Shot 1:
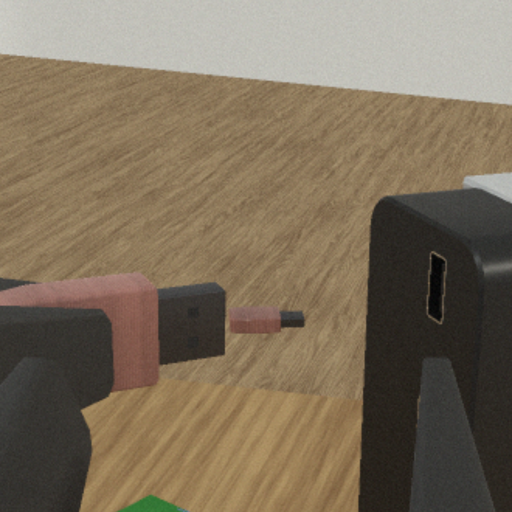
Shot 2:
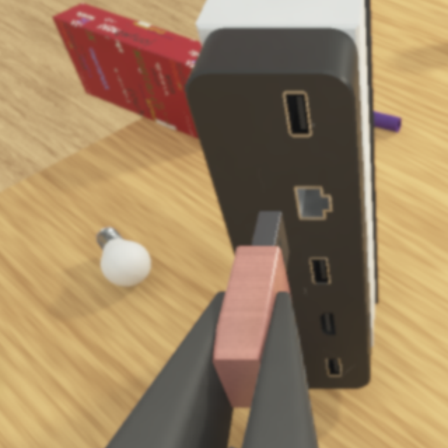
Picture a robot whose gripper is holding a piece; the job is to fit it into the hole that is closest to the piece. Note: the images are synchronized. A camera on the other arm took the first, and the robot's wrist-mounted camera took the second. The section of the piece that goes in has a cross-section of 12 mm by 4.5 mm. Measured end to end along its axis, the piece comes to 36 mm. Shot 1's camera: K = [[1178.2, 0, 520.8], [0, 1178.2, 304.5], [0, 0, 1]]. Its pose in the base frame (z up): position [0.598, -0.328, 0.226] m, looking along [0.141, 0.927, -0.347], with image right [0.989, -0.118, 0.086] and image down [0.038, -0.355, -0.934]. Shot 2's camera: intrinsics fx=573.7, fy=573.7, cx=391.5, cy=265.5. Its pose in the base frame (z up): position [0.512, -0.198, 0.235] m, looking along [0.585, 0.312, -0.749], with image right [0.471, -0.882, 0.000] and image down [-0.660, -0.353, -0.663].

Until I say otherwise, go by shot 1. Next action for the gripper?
It's lined up and straight, so push it straight in.
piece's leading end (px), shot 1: (220, 318)
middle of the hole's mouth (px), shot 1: (436, 287)
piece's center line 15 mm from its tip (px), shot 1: (132, 330)
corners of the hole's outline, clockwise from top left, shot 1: (431, 252), (445, 260), (441, 323), (427, 314)
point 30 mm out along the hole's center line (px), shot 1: (290, 309)
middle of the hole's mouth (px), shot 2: (297, 114)
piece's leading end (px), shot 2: (274, 232)
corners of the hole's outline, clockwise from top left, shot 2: (284, 92), (305, 92), (310, 135), (291, 135)
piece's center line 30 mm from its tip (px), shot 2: (250, 354)
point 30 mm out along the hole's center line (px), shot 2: (283, 191)
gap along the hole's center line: 42.8 mm
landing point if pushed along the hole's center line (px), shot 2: (297, 114)
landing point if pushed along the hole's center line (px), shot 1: (436, 287)
